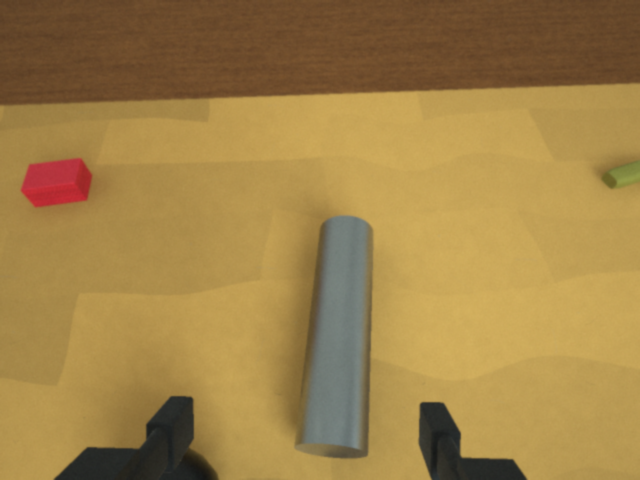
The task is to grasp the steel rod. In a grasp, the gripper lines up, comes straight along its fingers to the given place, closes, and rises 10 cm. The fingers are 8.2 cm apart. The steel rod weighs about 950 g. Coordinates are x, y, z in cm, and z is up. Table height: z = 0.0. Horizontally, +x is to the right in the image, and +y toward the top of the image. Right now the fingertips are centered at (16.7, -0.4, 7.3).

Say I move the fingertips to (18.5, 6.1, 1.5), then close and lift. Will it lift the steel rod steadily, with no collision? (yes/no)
yes
